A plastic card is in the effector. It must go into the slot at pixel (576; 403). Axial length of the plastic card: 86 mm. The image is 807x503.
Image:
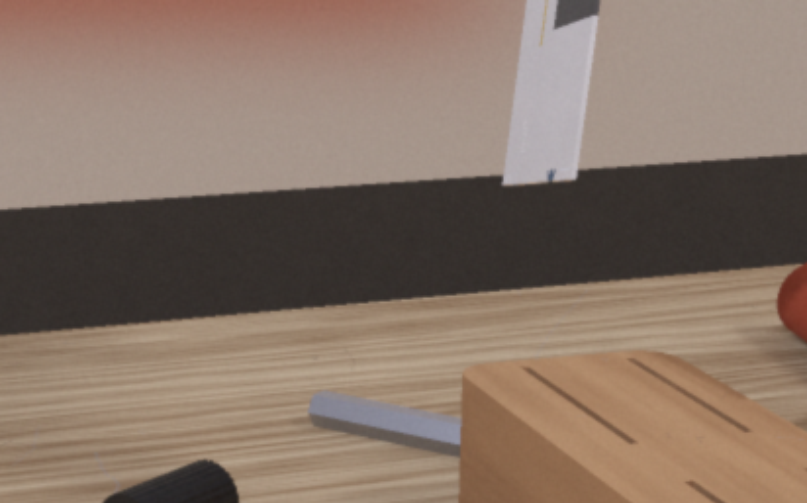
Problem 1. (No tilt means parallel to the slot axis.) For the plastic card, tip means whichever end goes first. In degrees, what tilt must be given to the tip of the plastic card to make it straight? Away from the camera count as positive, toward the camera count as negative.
+14°
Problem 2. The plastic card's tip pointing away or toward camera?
toward
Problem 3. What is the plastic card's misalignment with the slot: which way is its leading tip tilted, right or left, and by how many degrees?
Left, 5 degrees
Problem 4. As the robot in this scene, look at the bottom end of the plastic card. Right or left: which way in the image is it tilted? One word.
left
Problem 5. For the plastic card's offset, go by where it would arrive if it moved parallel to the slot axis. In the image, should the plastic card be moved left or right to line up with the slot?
Right
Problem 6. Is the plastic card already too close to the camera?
Yes
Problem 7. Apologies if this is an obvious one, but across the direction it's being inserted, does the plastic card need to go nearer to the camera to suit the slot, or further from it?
further
